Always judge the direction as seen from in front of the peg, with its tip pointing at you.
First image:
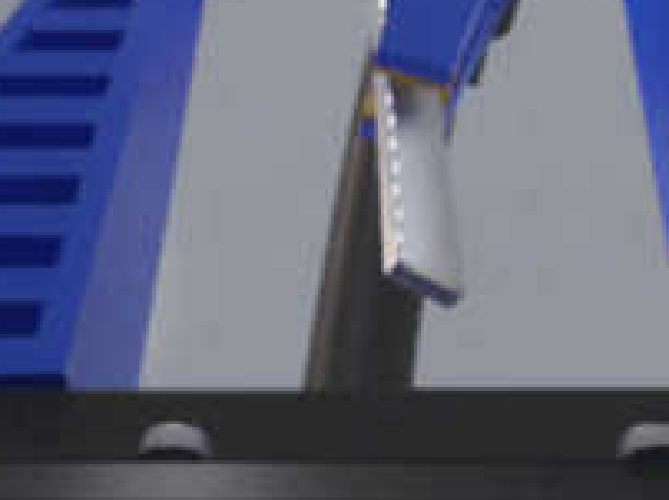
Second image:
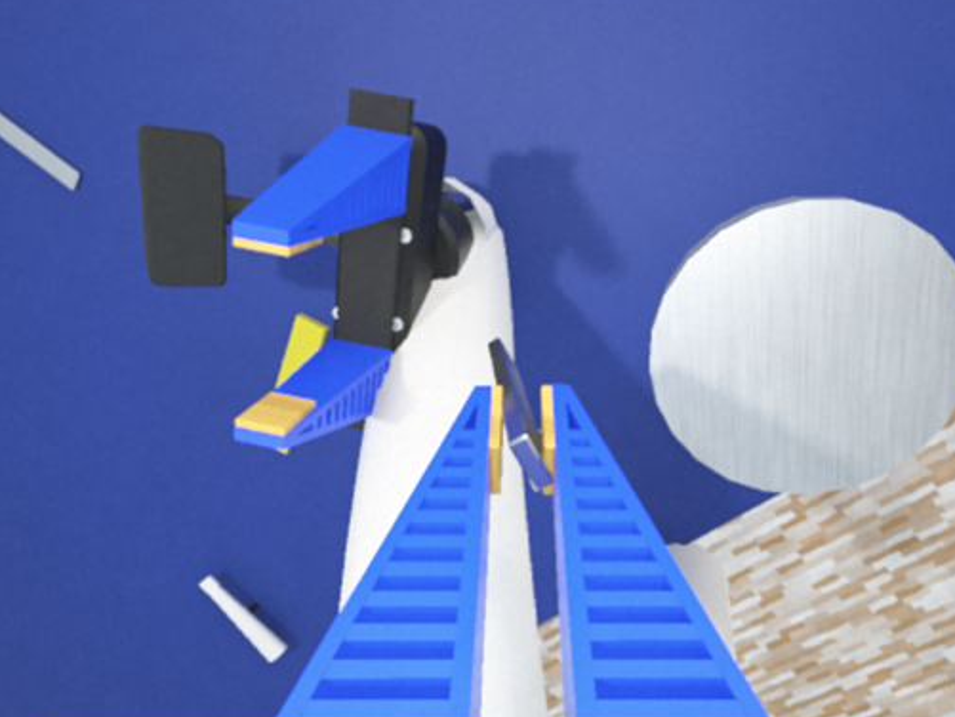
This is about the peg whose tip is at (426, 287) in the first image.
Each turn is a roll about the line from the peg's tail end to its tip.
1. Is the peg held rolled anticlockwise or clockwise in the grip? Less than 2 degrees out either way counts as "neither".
clockwise
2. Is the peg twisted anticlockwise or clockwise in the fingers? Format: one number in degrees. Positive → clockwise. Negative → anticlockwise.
+27.4
